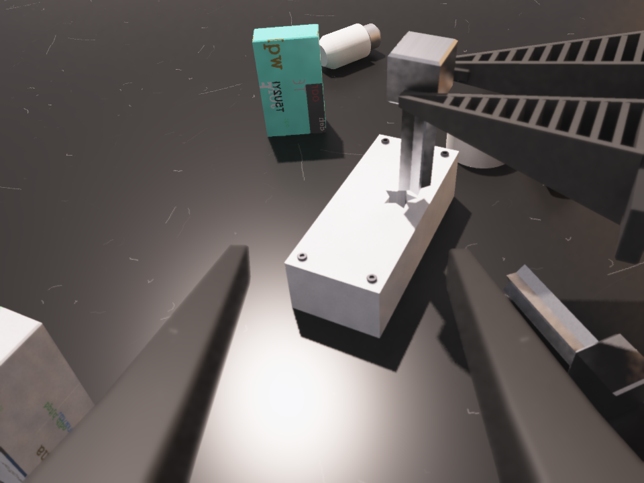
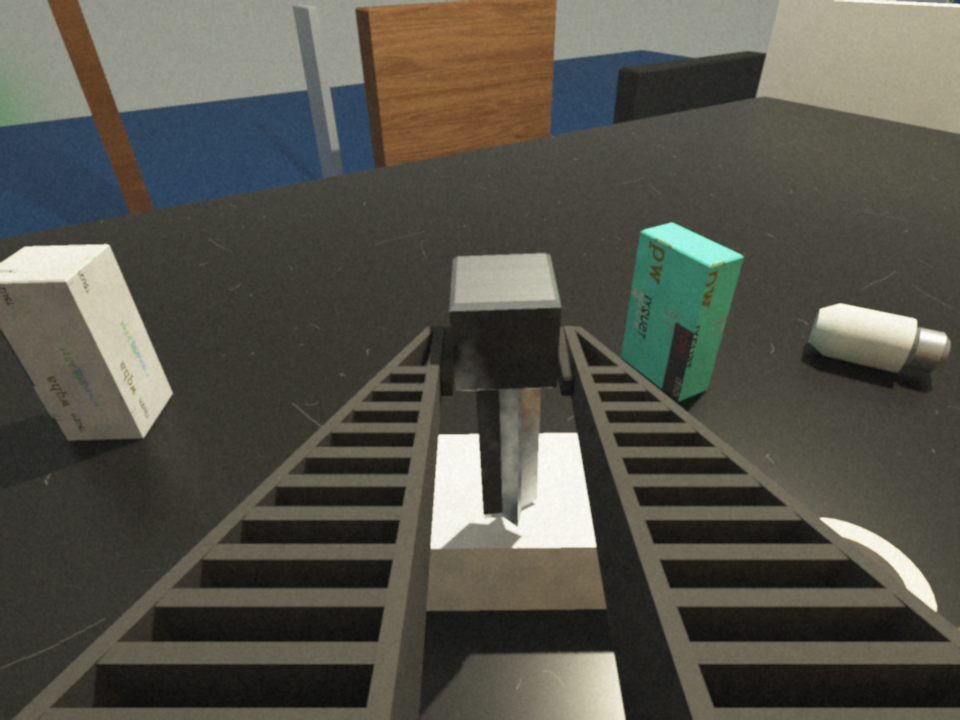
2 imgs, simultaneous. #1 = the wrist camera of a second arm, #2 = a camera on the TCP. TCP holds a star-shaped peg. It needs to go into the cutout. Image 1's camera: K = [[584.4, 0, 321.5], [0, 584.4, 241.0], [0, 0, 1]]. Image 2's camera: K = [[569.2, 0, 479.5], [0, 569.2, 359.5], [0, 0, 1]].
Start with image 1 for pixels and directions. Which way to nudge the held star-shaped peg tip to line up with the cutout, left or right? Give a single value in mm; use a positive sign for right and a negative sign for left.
-6.0

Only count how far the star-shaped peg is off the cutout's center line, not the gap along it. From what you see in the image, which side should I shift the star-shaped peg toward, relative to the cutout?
The left

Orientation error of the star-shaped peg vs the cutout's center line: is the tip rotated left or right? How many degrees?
left, 1.3°

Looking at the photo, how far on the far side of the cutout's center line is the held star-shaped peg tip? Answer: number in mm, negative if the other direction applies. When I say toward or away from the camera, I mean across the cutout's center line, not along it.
-2.5

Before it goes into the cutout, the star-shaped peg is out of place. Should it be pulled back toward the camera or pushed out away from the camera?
Pushed out

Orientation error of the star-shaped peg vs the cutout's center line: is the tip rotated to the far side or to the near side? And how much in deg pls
far side, 1.9°

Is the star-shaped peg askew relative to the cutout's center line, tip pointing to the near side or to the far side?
far side
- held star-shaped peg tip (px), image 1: (413, 184)
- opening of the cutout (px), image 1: (399, 197)
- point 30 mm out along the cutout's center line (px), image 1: (400, 142)
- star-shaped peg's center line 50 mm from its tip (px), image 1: (420, 84)
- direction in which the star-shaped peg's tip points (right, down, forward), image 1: [0.05, 0.70, 0.71]
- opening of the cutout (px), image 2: (507, 504)
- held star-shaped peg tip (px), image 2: (507, 500)
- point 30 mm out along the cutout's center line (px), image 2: (508, 423)
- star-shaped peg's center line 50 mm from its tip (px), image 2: (504, 343)
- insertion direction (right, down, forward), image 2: [0.02, 0.81, 0.58]
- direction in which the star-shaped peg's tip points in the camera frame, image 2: [0.04, 0.79, 0.61]
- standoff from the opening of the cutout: 9.4 mm
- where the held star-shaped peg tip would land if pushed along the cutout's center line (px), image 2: (506, 523)
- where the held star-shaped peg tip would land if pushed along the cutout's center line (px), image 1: (412, 201)
